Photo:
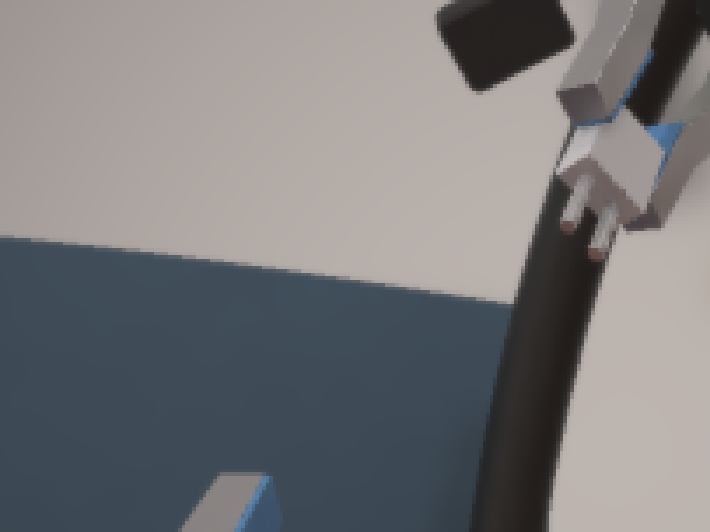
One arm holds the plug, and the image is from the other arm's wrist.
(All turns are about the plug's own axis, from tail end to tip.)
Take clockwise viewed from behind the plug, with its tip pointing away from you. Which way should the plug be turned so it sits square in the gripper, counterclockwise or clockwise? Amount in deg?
counterclockwise, 18°
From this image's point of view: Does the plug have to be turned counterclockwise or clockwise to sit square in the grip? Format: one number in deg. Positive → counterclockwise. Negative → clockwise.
-18
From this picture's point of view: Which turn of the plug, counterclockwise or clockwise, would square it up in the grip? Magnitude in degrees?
clockwise, 18°
